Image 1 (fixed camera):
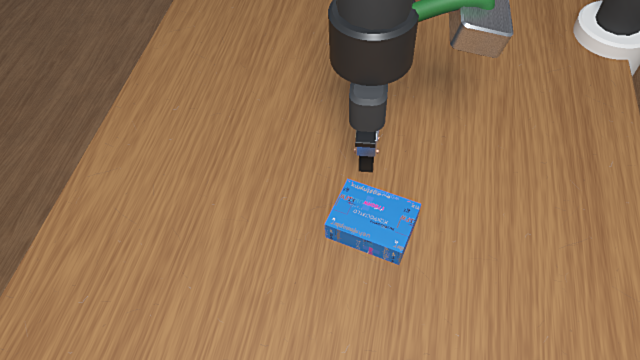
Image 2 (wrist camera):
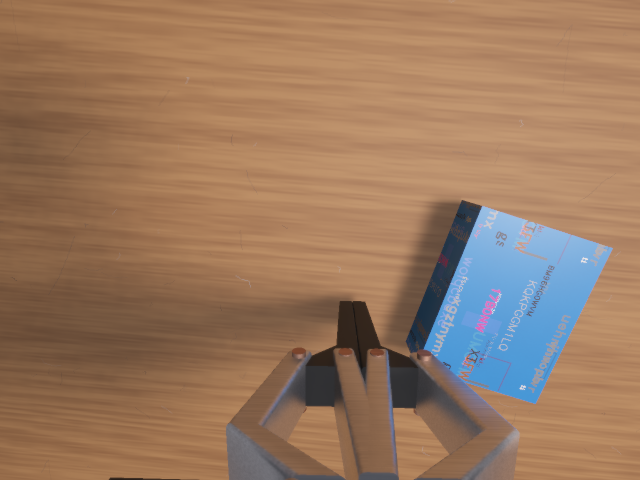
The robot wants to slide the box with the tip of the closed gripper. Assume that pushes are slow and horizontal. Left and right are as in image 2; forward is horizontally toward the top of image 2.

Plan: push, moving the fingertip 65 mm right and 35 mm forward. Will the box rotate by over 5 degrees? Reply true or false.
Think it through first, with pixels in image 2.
The push goes from (352, 315) to (503, 243).
In image 2, it goes mostly right.
The center of mass is at (497, 299).
The push's line passes above the center of mass.
Pushing right, above the center of mass, turns it clockwise.
Answer: true

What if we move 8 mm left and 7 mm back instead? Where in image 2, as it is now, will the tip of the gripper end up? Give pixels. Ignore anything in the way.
(334, 329)

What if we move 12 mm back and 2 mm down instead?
(351, 337)

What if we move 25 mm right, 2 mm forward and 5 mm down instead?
(405, 309)
